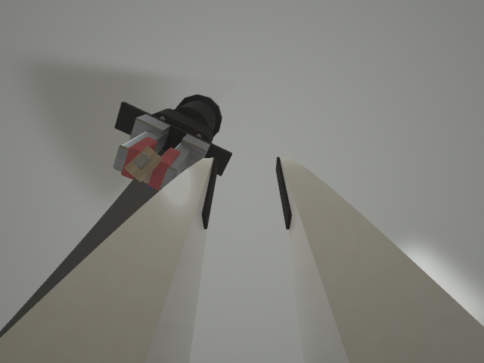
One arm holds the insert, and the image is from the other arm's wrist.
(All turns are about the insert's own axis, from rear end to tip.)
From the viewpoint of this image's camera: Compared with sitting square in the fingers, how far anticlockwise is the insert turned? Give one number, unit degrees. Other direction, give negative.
-18

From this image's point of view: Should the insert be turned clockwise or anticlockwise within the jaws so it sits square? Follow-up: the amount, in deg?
anticlockwise, 18°

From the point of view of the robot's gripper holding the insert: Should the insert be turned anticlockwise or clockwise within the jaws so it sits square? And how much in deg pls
clockwise, 18°

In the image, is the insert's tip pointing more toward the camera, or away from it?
toward
